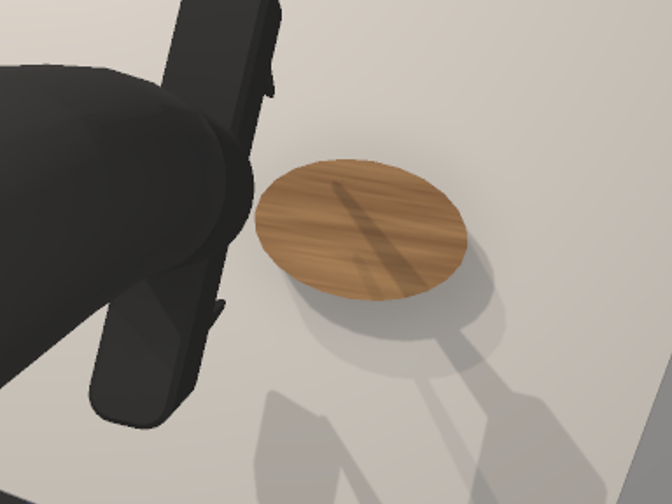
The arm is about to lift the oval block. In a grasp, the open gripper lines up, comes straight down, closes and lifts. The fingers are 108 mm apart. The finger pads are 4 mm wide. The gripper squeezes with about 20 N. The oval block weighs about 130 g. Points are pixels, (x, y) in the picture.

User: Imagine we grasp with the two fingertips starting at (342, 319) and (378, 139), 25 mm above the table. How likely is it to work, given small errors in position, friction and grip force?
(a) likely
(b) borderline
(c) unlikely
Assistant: b
